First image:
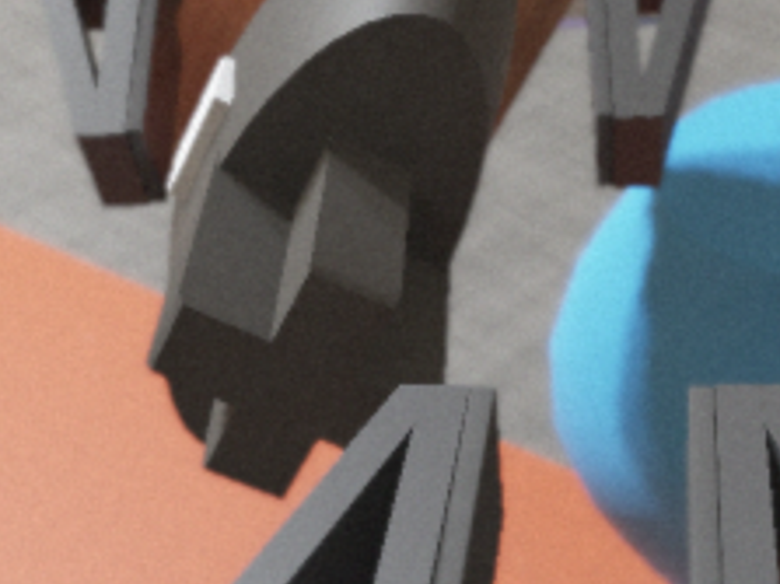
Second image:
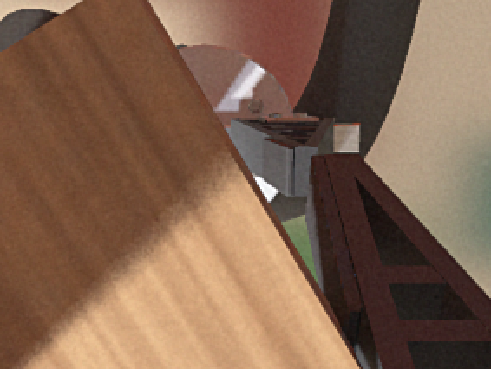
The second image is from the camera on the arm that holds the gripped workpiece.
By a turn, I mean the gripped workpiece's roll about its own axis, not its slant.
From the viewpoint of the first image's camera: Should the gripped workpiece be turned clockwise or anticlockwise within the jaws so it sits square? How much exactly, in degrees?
anticlockwise, 31 degrees

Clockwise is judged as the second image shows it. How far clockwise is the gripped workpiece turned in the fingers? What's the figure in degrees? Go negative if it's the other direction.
-31

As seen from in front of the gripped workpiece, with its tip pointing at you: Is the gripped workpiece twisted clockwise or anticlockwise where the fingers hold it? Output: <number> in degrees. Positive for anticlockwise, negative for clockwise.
-31
